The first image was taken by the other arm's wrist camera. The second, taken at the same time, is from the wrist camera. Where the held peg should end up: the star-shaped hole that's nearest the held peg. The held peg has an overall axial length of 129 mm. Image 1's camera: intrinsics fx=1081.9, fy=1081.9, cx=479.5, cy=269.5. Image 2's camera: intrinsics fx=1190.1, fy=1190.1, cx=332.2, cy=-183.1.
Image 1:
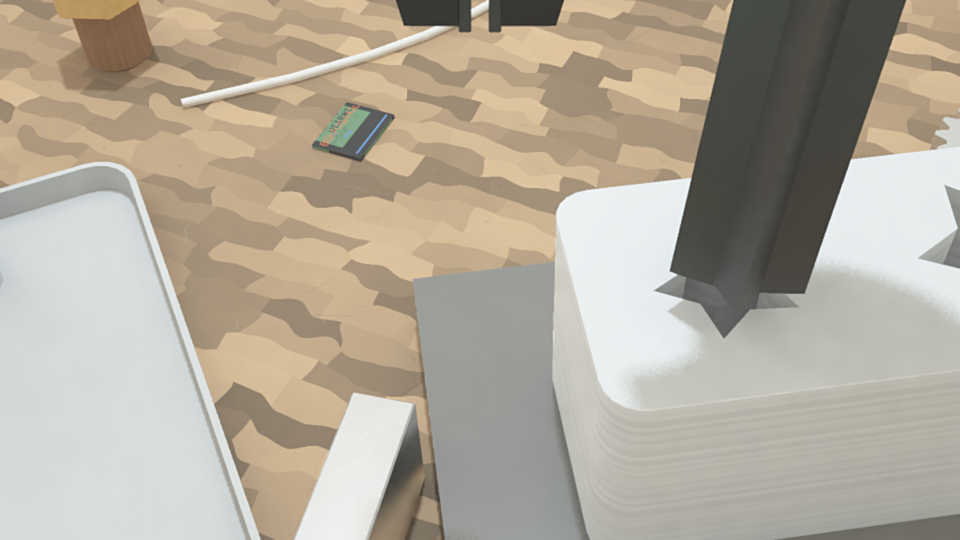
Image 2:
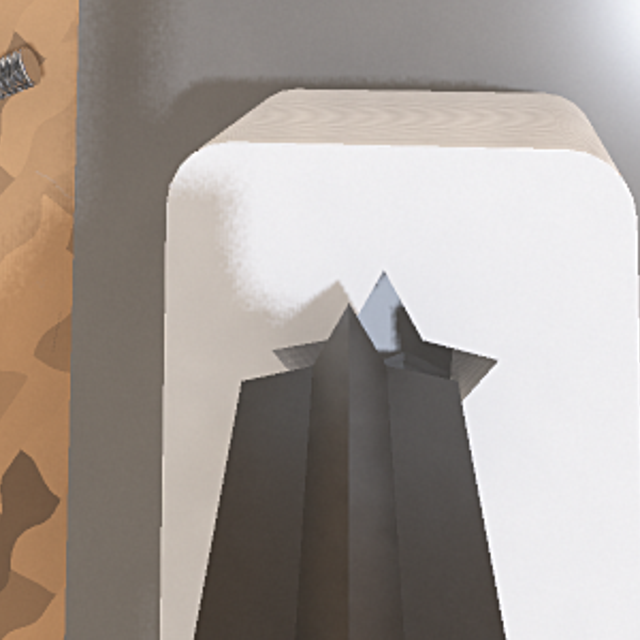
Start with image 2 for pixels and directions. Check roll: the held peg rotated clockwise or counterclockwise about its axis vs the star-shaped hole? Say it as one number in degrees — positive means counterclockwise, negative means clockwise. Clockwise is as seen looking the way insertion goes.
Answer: 0
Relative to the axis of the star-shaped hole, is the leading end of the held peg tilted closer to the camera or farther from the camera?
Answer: Closer
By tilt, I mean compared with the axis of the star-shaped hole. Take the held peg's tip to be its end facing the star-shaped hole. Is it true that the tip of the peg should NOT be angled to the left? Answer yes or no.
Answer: yes
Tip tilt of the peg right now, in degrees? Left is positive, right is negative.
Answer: +8°
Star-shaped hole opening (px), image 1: [726, 281]
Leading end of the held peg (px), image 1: [735, 272]
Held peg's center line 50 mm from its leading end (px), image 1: [785, 99]
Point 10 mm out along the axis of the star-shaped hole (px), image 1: [731, 255]
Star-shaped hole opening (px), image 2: [384, 393]
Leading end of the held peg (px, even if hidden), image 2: [349, 412]
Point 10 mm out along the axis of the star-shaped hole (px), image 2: [378, 418]
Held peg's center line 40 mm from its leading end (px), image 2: [349, 581]
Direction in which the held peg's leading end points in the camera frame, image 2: [0.01, -0.01, 1.00]
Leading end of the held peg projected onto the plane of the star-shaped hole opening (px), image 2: [355, 391]
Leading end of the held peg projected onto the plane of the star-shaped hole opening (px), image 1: [730, 295]
